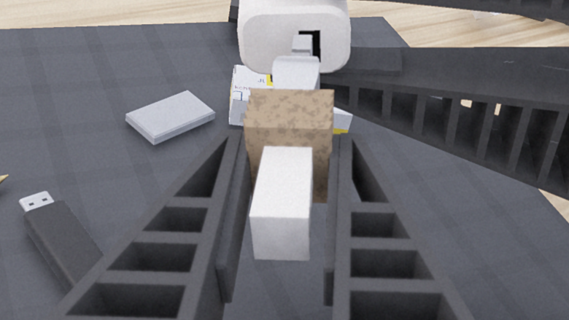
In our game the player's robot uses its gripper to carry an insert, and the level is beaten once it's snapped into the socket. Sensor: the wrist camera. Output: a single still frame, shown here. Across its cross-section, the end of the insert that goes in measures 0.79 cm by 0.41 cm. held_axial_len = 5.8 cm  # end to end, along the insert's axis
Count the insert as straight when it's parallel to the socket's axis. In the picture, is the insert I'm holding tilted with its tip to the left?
No
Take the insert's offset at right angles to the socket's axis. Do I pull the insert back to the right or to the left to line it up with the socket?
right
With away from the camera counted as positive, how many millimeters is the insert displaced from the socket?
-1.4 mm
